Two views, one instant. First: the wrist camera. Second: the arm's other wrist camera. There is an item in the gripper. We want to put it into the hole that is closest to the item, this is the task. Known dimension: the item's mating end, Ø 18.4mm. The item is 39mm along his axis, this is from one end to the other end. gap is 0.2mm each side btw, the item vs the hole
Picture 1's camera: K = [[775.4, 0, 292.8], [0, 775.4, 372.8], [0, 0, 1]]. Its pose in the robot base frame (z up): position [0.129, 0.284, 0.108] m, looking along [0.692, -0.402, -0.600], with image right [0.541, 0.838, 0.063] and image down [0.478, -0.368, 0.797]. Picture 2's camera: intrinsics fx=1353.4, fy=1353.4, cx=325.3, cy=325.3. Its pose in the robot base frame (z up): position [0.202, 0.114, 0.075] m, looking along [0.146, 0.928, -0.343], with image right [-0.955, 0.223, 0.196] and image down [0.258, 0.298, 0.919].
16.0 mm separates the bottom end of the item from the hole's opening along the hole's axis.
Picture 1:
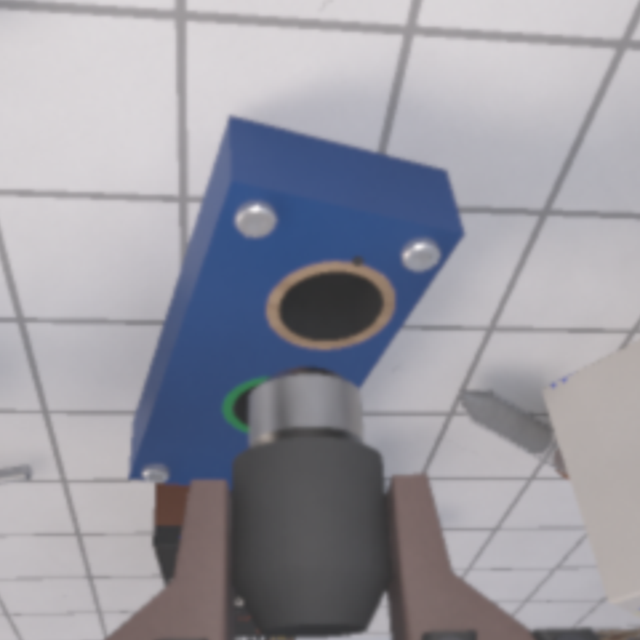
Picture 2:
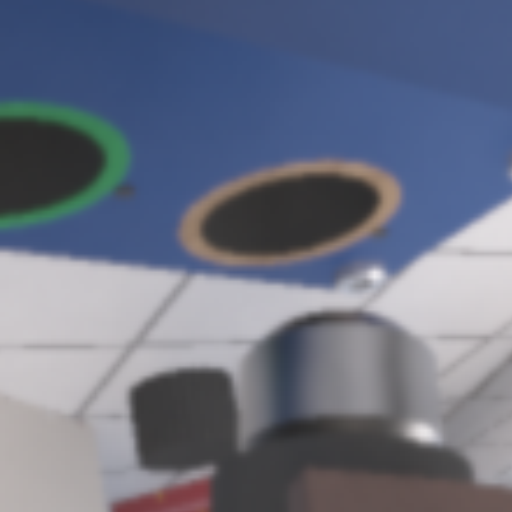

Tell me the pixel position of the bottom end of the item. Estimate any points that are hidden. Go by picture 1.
[304, 384]
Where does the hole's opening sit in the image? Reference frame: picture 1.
[331, 308]
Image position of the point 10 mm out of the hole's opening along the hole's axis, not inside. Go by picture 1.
[336, 352]
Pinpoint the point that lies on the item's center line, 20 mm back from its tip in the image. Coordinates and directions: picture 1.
[308, 501]
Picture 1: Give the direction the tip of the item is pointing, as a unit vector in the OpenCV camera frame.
[-0.03, -0.90, 0.44]
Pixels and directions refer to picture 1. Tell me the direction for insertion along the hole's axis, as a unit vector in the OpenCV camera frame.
[-0.06, -0.80, 0.60]
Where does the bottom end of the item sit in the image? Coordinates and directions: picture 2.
[337, 339]
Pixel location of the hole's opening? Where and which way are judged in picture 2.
[290, 216]
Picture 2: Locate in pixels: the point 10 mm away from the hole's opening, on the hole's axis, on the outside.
[309, 306]
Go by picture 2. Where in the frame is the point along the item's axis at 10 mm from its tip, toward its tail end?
[340, 439]
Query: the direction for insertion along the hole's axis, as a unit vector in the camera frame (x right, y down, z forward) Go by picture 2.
[-0.20, -0.92, 0.34]
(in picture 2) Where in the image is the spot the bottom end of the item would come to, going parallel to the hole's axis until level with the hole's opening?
[304, 189]
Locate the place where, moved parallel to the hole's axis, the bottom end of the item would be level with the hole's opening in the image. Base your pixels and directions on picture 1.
[298, 311]
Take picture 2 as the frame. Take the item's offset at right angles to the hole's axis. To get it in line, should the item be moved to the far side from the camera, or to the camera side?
To the far side from the camera, 5.6 mm.
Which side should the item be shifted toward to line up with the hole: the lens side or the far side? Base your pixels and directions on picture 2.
the far side
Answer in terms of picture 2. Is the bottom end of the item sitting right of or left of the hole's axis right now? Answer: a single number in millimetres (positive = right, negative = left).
+1.9
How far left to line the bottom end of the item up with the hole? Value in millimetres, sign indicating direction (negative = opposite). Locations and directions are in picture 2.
+1.9
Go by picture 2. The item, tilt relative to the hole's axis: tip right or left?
right
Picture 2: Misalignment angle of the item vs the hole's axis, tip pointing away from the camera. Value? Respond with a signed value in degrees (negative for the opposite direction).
+6.3
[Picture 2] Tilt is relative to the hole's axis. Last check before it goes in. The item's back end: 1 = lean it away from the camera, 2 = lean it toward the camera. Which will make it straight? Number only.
1
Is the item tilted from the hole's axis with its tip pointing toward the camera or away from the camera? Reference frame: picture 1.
toward
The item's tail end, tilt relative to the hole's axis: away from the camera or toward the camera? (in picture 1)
away
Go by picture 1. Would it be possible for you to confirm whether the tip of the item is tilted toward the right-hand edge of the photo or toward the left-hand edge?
It is tilted toward the right-hand edge.
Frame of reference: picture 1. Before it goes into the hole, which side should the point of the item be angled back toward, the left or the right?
It should be angled back toward the left.
